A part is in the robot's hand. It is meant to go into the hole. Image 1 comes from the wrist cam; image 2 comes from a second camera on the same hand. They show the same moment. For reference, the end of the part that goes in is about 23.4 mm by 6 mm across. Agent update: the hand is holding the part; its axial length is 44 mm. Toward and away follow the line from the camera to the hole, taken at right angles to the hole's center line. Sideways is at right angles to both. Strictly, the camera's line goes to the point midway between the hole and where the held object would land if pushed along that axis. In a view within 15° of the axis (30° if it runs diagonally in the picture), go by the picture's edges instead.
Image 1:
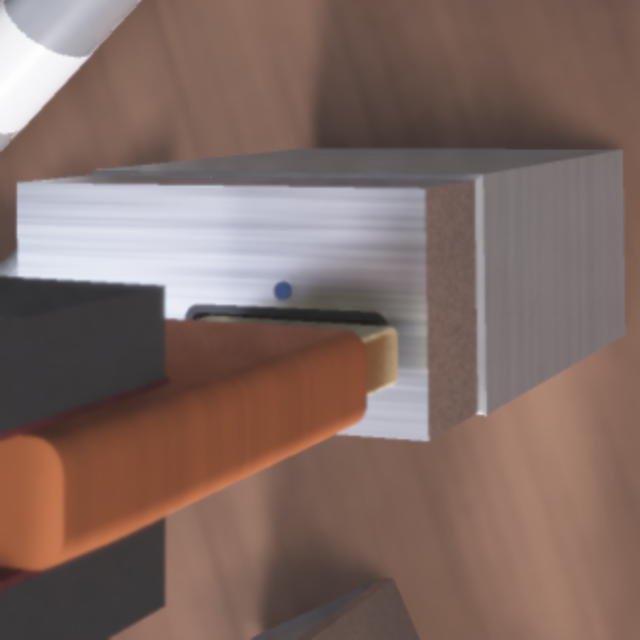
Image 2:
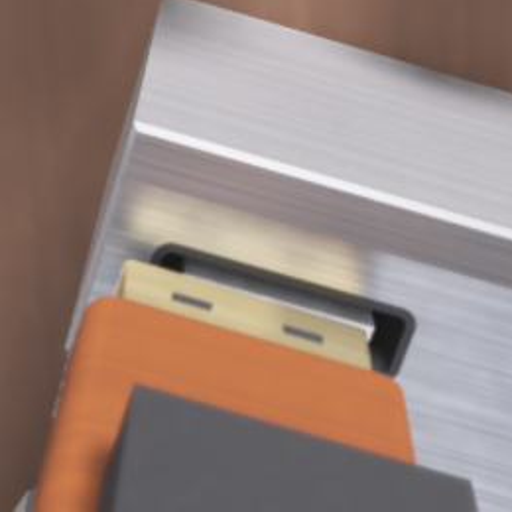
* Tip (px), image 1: (300, 348)
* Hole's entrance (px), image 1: (284, 346)
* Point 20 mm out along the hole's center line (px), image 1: (144, 394)
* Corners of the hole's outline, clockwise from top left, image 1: (191, 311), (381, 321), (382, 382), (192, 370)
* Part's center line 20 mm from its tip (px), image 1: (159, 398)
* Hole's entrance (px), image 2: (276, 313)
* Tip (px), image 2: (237, 319)
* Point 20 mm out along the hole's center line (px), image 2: (280, 455)
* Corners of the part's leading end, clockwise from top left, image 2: (125, 256), (368, 328), (347, 381), (107, 311)
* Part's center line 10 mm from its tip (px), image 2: (236, 386)
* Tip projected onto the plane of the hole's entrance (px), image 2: (238, 306)
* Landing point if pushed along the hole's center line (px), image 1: (313, 344)
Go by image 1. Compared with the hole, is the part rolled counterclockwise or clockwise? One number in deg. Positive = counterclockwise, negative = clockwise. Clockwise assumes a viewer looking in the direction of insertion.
-0.7
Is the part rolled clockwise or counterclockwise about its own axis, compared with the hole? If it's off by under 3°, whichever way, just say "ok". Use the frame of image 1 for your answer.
ok
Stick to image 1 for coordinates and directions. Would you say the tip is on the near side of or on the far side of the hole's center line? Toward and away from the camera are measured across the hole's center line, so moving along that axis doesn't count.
Near side
